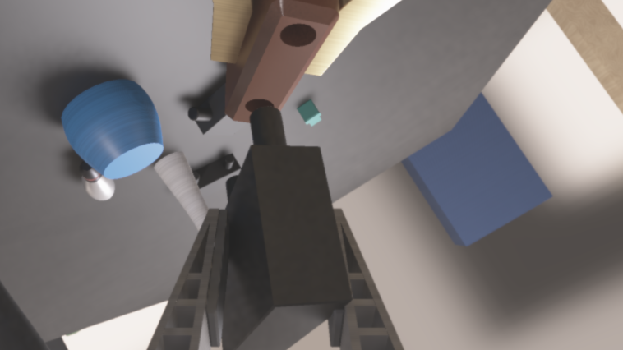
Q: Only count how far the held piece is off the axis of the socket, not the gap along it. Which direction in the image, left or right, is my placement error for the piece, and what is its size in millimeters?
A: Left, 7 mm
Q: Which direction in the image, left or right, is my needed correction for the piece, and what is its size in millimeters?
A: Right, 7 mm
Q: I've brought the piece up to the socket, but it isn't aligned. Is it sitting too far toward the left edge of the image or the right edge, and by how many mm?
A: The left edge, 7 mm
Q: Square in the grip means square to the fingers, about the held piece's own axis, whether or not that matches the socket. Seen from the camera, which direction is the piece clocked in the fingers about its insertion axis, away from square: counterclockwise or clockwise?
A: clockwise
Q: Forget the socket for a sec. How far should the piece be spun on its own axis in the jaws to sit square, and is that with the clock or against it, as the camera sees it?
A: 15.4 degrees against the clock
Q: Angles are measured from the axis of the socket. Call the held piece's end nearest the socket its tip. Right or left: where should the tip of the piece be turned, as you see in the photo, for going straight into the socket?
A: right
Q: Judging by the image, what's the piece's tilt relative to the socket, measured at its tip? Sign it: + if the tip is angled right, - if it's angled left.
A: -8.0°
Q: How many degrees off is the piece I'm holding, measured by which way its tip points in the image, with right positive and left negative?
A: -8.0°
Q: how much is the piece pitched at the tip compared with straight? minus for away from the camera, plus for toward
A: -7.2°
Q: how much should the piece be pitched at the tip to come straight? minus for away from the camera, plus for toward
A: +7.2°
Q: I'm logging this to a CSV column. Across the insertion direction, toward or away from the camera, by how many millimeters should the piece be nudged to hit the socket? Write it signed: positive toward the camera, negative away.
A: 17
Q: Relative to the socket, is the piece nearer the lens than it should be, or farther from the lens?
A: Farther
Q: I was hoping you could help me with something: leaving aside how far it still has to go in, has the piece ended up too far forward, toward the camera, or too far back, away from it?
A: back
